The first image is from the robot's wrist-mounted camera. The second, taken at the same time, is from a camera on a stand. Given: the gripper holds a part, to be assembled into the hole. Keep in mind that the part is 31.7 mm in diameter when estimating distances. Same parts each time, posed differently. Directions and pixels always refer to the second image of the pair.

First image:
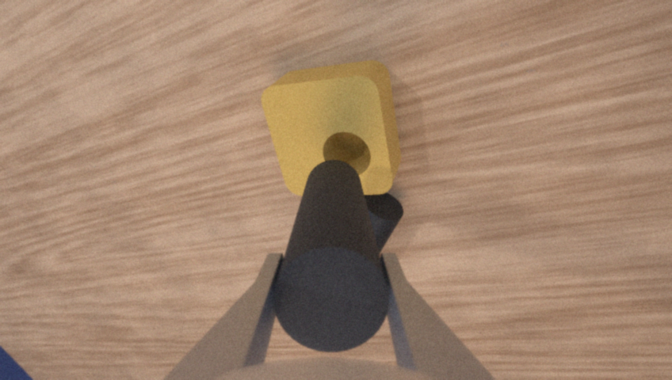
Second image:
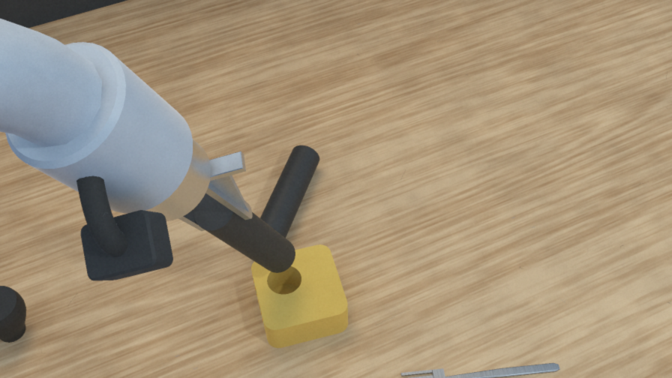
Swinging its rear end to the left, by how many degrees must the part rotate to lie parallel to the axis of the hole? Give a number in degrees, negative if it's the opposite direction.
-18
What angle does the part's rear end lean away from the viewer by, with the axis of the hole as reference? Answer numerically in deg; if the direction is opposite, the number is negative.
-17
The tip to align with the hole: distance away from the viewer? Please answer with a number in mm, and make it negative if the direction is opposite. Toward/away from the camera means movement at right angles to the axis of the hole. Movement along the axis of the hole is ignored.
-3.0
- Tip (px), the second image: x=278, y=255
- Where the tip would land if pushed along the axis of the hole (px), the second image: x=281, y=277
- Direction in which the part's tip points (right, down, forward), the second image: [0.28, 0.32, 0.90]
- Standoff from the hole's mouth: 34.9 mm

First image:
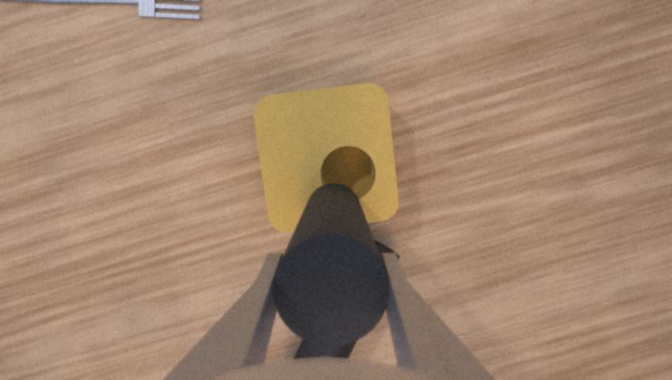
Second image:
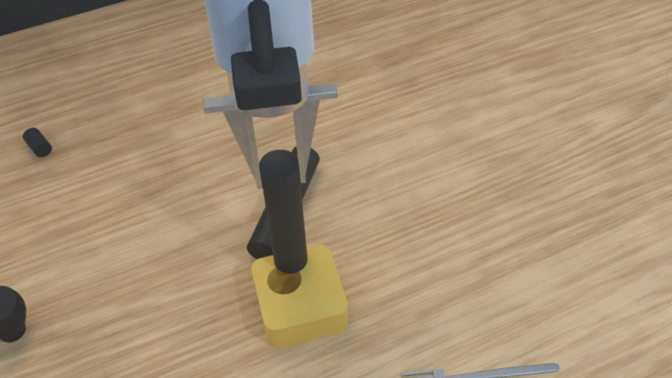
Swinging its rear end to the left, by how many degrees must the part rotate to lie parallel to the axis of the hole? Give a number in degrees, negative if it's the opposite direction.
0
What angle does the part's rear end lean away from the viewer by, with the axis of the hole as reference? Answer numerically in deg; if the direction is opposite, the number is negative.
0
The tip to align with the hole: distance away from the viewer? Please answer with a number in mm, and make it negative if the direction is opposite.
-21.2
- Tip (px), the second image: x=290, y=259
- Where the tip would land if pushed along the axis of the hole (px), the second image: x=290, y=259
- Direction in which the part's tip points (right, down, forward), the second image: [0.02, 0.64, 0.77]
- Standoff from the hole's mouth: 0.2 mm
